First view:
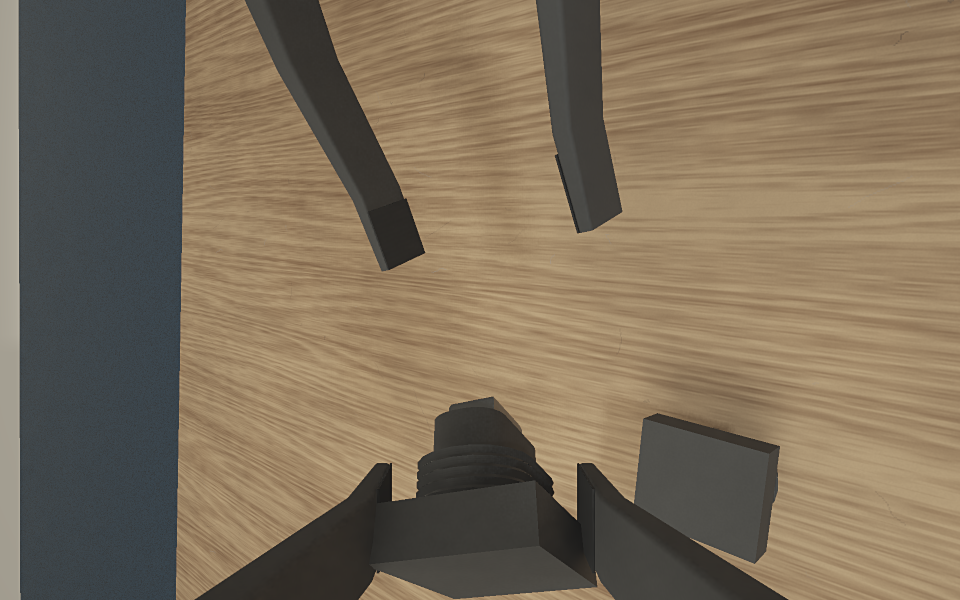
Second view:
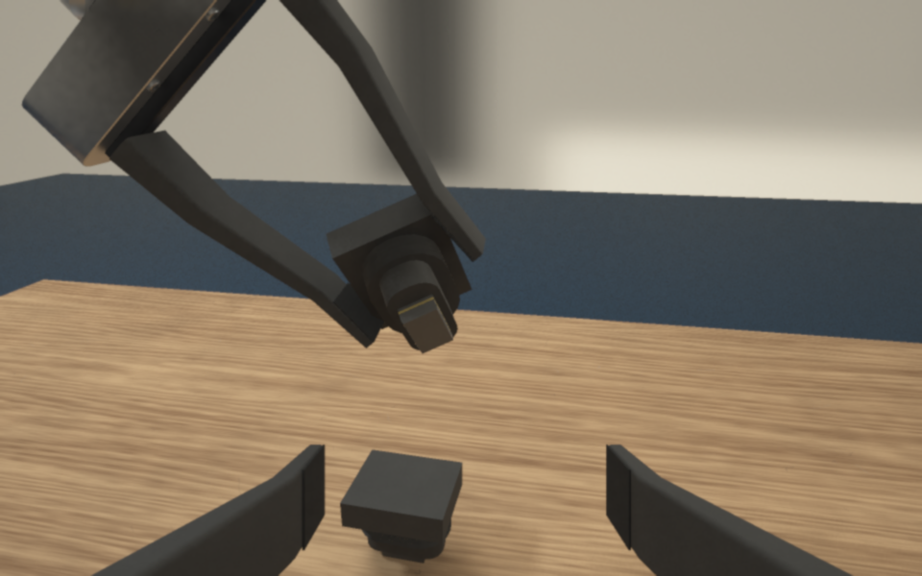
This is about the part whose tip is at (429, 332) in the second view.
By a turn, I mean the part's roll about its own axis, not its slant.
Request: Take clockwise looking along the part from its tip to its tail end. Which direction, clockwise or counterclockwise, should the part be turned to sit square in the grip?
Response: Counterclockwise
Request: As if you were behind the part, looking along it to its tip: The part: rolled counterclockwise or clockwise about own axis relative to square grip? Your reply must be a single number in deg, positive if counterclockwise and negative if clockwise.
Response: 23
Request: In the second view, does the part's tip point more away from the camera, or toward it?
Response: Toward
